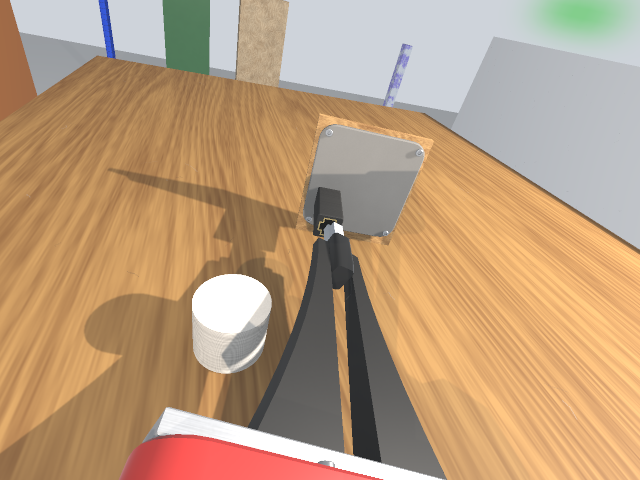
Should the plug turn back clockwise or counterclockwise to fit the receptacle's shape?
counterclockwise
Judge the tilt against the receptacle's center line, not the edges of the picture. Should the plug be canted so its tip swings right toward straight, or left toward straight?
Right
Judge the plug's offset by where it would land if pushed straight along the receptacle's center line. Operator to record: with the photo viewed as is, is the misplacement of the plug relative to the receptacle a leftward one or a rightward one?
Rightward
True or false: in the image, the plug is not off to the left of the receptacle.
True
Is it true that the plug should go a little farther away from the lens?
No
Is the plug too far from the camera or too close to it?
Too far from the camera, by 1 mm.
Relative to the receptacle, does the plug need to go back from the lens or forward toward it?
Forward toward the lens, 1 mm.
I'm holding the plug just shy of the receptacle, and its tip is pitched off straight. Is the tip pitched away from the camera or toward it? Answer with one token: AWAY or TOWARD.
TOWARD
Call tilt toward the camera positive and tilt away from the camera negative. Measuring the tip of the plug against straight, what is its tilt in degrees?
+2°
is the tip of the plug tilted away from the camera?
no
